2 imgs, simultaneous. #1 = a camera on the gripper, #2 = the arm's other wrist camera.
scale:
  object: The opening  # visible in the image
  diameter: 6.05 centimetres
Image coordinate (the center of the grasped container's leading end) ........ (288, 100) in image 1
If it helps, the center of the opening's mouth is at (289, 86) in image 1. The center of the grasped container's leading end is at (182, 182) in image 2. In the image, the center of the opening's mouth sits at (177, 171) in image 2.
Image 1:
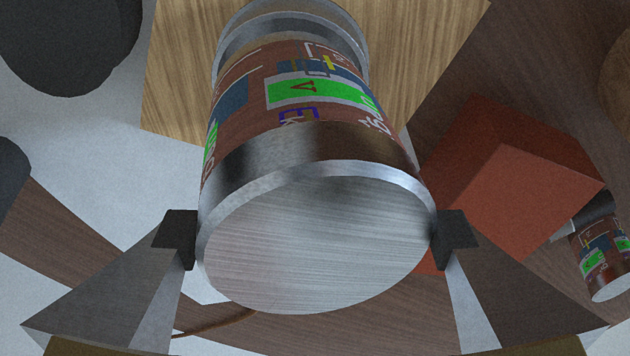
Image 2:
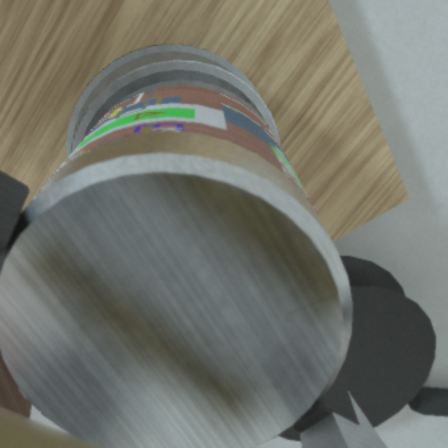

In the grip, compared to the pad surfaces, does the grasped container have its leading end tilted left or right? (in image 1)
Left
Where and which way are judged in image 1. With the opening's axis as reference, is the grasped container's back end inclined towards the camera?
Yes
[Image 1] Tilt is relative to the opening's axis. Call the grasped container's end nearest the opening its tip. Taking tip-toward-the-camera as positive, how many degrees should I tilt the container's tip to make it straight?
5 degrees
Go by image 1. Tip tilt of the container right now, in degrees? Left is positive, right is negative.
+9°
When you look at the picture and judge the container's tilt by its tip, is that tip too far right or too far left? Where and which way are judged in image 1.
The tip is too far left.
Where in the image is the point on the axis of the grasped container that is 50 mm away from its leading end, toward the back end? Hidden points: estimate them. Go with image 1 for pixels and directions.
(306, 189)
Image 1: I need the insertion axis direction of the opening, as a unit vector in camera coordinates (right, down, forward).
[0.00, -0.72, 0.69]
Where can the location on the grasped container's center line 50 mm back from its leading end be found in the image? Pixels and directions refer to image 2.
(173, 263)
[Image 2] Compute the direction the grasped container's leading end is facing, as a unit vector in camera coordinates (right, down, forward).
[0.05, -0.40, 0.91]
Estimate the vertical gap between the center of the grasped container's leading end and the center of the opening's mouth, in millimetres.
10 mm
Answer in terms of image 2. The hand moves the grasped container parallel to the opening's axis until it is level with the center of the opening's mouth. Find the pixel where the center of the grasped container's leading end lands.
(178, 170)
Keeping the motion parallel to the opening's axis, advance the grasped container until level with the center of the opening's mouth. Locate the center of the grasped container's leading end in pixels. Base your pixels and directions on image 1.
(289, 87)
